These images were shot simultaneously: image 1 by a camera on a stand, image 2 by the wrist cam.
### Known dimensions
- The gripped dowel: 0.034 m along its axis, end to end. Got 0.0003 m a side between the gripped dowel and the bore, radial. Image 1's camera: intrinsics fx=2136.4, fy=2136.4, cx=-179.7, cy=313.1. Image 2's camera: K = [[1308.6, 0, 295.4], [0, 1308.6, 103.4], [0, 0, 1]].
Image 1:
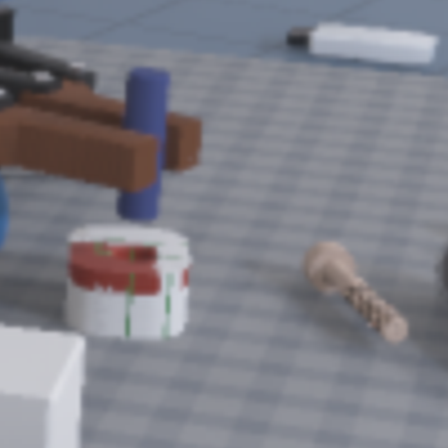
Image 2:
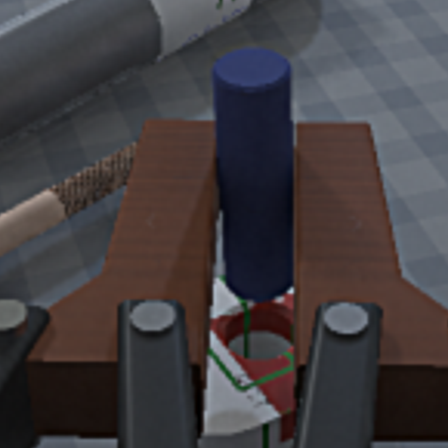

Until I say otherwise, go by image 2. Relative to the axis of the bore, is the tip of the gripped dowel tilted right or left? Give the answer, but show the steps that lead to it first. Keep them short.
Tip at [260, 280]
30 mm back along its center line: [252, 93]
If it were straight, that would be at [261, 91]
The difference has a component of 9.2 px left
At about 8.25 px/mm, that's 9.2 / 8.25 = 1.1 mm
Its top leans asin(1.1 / 30) = 2° that way, so its tip points right
So: Right
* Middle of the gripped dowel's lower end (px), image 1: [137, 216]
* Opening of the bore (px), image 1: [135, 253]
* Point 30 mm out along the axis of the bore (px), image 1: [144, 128]
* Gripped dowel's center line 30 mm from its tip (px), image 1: [147, 88]
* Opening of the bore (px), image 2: [259, 329]
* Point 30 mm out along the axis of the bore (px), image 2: [261, 150]
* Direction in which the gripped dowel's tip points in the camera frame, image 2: [0.02, 0.83, 0.56]
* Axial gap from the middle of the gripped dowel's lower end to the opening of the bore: 8.9 mm
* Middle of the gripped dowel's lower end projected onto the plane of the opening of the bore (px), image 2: [260, 329]
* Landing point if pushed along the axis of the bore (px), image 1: [134, 252]

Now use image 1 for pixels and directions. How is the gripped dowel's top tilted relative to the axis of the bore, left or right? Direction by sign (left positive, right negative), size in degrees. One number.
0

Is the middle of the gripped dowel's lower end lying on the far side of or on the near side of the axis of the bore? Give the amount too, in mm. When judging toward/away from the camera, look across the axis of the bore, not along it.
0.0 mm
